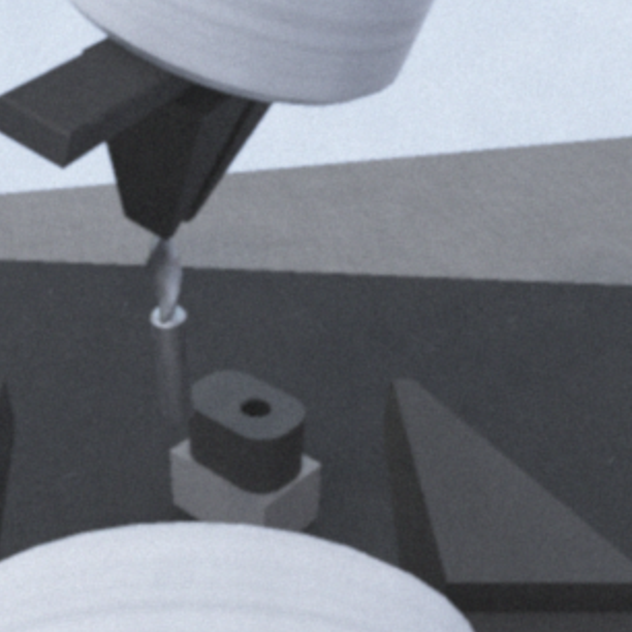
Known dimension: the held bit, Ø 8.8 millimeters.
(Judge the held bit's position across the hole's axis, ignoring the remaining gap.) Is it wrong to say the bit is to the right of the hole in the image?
Yes
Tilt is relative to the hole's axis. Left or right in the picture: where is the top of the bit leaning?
Left
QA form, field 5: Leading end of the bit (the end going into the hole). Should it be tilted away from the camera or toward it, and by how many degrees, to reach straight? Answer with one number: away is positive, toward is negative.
-8°
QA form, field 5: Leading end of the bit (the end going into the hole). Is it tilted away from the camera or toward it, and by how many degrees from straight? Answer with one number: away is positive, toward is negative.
8°
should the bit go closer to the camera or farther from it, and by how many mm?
farther from the camera, 16.4 mm
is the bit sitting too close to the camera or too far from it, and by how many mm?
too close to the camera, 16.4 mm
